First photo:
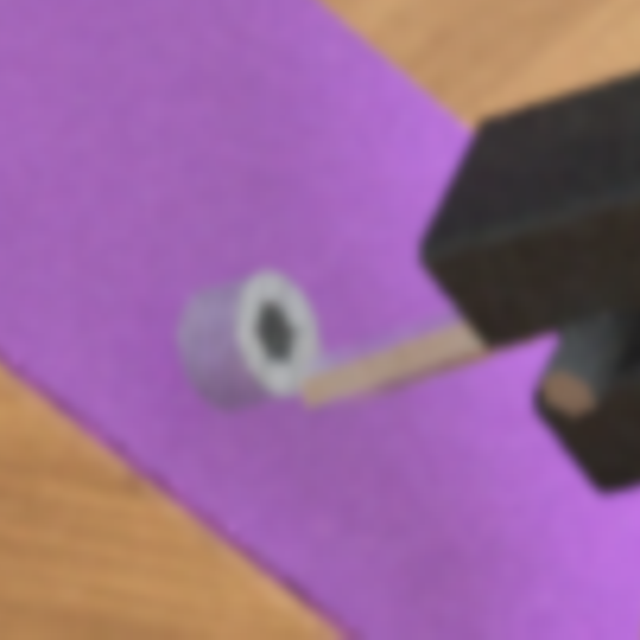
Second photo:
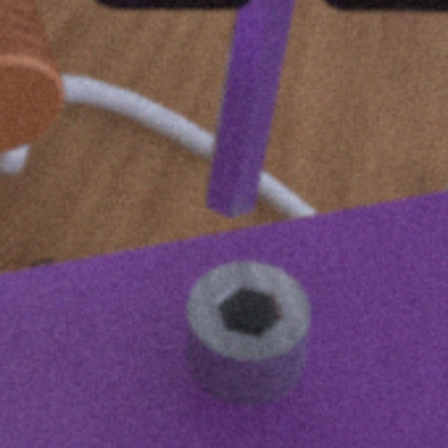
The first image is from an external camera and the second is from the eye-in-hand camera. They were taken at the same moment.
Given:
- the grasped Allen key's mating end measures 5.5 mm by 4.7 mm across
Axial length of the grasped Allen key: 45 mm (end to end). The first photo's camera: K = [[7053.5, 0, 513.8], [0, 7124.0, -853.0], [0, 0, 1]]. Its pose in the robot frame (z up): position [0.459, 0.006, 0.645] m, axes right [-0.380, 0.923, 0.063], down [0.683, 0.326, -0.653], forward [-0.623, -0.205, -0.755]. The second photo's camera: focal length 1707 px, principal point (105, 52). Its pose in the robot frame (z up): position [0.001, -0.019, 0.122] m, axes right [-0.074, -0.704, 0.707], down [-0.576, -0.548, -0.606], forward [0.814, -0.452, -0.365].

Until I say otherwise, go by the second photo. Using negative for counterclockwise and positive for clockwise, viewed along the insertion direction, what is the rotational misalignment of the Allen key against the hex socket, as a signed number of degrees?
+14°

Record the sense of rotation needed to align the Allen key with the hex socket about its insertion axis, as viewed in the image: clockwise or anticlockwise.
anticlockwise
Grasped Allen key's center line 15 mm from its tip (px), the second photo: (249, 87)
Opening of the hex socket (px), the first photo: (278, 333)
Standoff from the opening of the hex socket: 7 mm
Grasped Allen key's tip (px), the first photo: (316, 388)
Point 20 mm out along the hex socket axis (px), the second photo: (257, 172)
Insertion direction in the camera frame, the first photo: [-0.77, 0.31, 0.56]
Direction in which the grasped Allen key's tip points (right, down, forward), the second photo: [-0.08, 0.75, 0.66]

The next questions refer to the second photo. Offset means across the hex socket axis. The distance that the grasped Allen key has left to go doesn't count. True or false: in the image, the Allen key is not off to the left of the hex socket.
False

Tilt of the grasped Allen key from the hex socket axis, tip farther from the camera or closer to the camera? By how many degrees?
4° closer

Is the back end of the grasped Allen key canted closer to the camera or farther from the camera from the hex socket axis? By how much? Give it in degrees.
4° farther
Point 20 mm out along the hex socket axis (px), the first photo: (435, 287)
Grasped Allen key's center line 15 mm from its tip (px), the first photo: (424, 350)

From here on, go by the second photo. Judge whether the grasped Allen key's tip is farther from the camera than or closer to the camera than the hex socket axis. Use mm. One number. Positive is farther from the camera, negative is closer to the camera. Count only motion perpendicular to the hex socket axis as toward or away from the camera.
8

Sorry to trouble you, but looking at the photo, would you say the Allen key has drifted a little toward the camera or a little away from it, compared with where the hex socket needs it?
away
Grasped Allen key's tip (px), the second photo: (229, 200)
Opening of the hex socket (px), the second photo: (248, 309)

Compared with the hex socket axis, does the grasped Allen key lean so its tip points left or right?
Left
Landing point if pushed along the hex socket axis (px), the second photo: (227, 247)
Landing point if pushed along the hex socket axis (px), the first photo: (260, 404)
